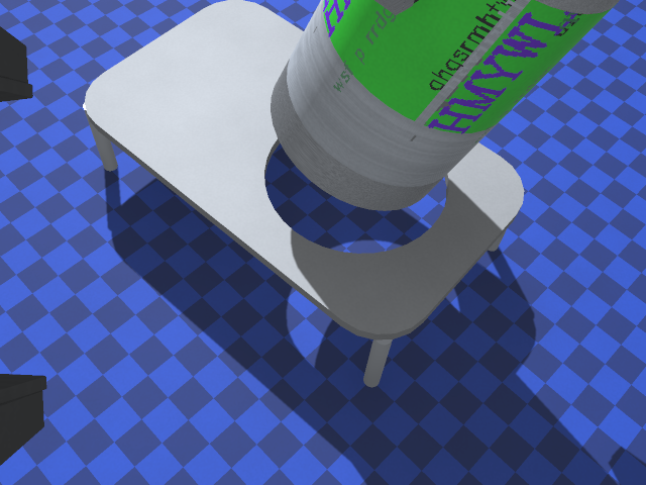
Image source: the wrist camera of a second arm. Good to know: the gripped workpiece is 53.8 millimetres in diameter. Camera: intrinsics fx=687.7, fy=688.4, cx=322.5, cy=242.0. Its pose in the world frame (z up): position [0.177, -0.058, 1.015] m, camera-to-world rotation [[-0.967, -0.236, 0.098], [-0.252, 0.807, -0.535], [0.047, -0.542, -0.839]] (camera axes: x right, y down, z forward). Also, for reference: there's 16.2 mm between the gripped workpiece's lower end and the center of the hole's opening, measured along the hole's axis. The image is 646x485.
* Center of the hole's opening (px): (356, 175)
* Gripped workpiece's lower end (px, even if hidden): (355, 134)
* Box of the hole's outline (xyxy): [265, 107, 448, 252]
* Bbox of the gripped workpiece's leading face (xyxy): [275, 67, 429, 207]
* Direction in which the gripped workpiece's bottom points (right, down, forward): [-0.41, 0.48, 0.78]
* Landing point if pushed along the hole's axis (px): (350, 169)
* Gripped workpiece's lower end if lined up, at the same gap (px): (361, 139)
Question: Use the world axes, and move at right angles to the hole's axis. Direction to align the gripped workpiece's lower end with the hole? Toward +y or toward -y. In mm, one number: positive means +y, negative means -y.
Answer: 1.4
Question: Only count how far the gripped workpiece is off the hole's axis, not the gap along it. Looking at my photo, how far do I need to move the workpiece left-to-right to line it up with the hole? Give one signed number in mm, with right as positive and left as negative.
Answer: +2.1 mm
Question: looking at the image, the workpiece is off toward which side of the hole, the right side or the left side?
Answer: the left side
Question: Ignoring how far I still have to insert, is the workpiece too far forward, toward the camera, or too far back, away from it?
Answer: It's too far back.
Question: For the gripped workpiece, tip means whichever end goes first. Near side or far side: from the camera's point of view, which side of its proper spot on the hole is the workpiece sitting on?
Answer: Far side
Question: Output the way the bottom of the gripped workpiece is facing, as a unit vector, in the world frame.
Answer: [0.36, 0.07, -0.93]
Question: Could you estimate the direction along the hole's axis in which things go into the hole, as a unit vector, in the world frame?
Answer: [0.00, 0.00, -1.00]
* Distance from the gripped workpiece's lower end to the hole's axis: 2.7 mm
